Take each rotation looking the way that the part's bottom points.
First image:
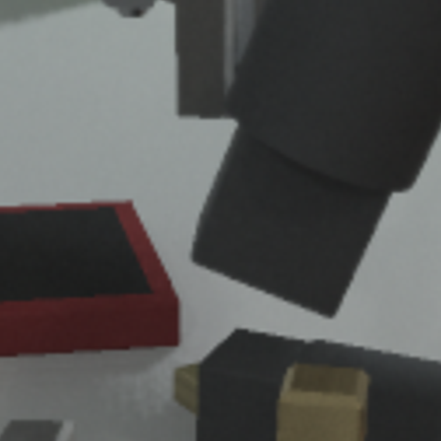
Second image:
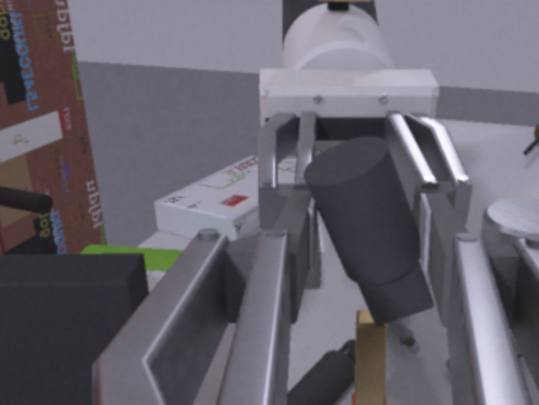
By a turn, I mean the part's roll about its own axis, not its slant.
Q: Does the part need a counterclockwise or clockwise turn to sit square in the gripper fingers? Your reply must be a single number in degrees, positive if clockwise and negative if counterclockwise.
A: 6
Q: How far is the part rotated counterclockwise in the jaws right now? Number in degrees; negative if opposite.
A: 6
